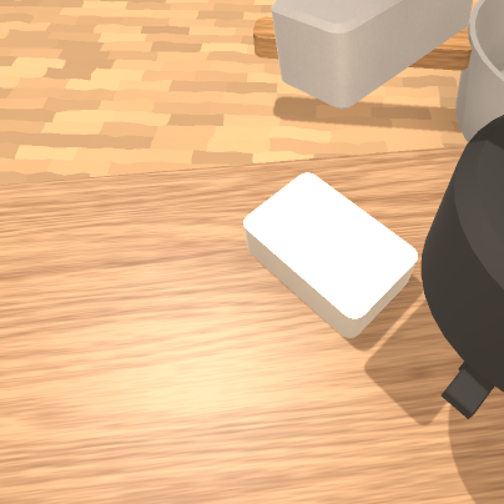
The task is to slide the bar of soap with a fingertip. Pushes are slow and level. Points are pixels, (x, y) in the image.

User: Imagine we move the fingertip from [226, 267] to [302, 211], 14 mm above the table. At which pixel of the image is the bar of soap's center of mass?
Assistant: [327, 250]

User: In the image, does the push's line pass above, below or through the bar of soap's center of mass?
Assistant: Above it

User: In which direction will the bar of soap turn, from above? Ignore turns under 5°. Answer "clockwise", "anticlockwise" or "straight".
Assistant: clockwise
